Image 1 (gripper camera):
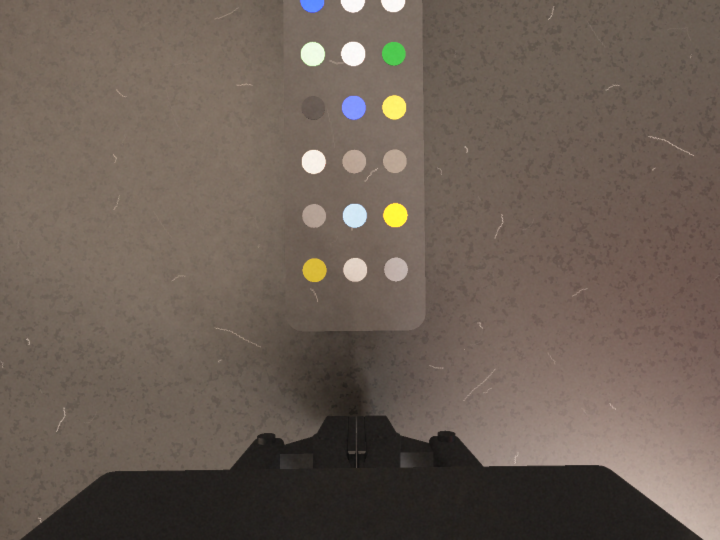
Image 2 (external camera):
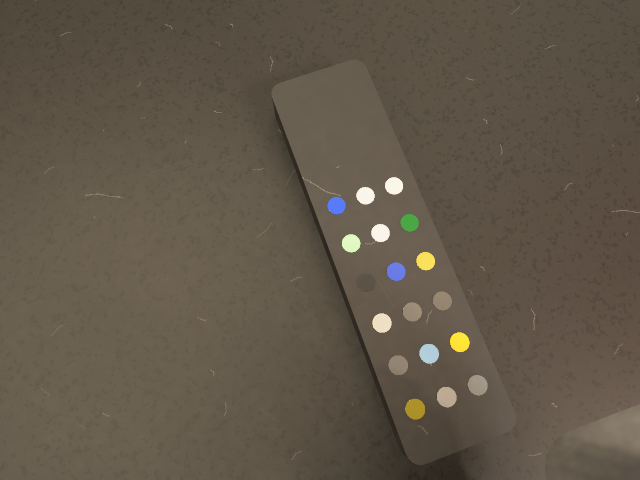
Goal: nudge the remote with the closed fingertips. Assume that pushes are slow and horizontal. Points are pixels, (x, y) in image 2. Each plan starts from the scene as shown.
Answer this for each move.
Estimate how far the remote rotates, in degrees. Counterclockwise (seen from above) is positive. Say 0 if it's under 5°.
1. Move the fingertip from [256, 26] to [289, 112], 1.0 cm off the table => 0
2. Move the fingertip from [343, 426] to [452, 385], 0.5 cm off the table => 25
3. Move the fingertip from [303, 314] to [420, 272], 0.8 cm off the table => 29
